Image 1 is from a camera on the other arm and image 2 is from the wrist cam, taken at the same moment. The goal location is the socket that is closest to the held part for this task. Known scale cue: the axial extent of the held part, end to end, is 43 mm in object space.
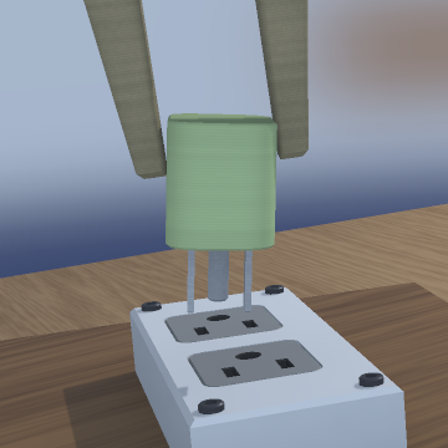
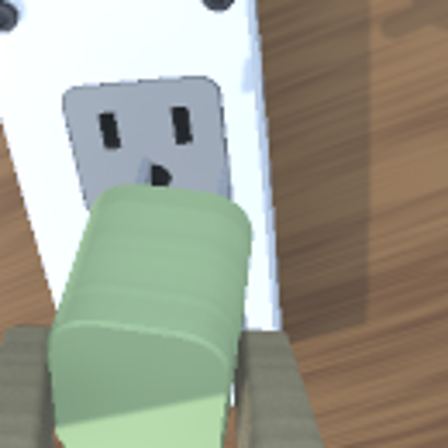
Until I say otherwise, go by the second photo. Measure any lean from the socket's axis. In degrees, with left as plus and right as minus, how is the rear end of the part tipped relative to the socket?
+6°
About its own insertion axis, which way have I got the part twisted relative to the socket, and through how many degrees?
Clockwise, through 9 degrees.
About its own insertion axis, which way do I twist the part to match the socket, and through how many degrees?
Counterclockwise, through 9 degrees.
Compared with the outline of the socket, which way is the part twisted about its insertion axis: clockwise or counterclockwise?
It's twisted clockwise.
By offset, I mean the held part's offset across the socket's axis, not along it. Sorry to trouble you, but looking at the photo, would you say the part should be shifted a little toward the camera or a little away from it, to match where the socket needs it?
away
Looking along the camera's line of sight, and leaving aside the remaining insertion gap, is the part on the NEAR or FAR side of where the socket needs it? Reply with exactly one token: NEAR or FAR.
NEAR
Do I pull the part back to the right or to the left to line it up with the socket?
left
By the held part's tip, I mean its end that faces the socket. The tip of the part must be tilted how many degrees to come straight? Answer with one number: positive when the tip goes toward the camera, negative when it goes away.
-2°
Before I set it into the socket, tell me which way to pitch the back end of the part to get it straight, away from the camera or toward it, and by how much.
Toward the camera by 2°
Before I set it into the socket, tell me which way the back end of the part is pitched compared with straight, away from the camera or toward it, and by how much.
Away from the camera by 2°
